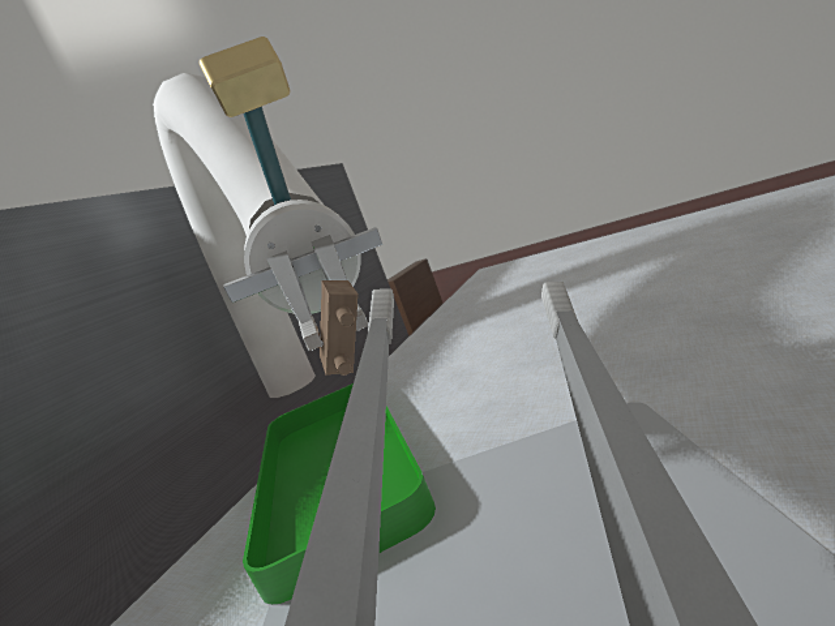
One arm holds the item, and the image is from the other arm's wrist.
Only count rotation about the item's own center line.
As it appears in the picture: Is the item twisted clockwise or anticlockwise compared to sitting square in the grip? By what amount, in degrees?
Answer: Clockwise, 23°
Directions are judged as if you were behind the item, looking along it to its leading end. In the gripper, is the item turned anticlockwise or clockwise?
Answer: Anticlockwise
